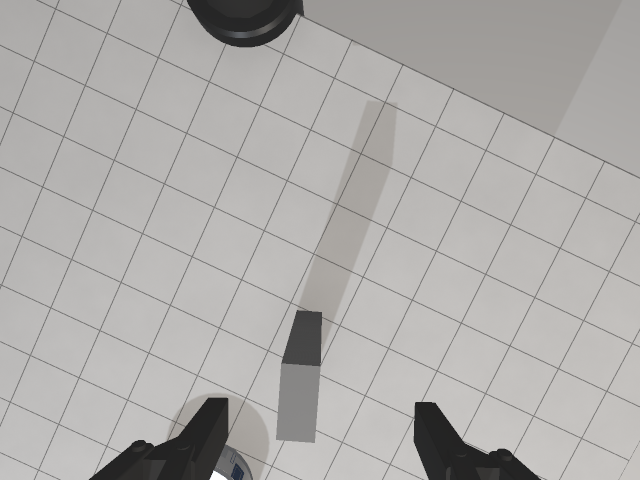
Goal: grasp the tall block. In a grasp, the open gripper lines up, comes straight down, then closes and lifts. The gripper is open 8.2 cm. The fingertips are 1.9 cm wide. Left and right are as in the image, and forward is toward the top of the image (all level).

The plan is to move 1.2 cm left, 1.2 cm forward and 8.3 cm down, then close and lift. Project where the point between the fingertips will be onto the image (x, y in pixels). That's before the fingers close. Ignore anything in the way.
(303, 335)

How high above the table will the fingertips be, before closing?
7.3 cm

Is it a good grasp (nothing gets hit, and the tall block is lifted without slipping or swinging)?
Yes
